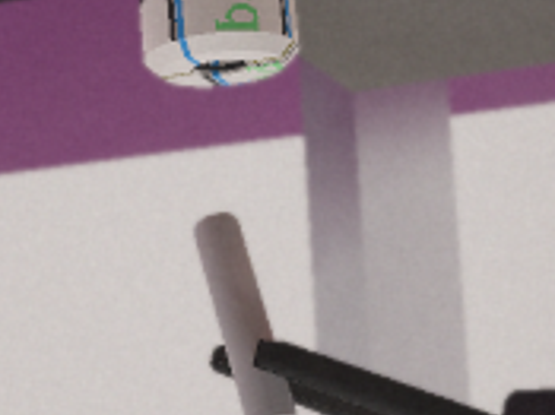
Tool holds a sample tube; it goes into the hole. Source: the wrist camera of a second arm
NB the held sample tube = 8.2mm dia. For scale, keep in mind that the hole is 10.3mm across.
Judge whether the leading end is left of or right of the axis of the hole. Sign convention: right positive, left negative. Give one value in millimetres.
-4
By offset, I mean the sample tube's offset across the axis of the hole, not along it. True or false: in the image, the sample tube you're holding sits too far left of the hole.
True
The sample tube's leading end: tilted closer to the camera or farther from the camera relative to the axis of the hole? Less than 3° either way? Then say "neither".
farther
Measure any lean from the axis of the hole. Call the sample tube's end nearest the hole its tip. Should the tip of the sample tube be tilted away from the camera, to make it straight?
No
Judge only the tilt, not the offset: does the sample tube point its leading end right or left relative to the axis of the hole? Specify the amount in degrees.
left, 10°
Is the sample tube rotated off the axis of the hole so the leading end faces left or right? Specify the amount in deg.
left, 10°
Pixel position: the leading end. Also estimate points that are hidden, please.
(214, 222)
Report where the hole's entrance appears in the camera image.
(221, 68)
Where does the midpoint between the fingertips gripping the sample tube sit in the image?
(239, 353)
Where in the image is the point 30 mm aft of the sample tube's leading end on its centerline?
(262, 386)
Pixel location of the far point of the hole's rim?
(221, 76)
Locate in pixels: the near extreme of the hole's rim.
(221, 60)
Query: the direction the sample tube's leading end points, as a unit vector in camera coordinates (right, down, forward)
[-0.26, -0.88, 0.40]
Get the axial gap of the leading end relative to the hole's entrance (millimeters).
27 mm
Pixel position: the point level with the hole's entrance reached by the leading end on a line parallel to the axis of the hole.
(201, 70)
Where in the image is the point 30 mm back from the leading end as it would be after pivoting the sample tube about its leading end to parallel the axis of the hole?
(230, 398)
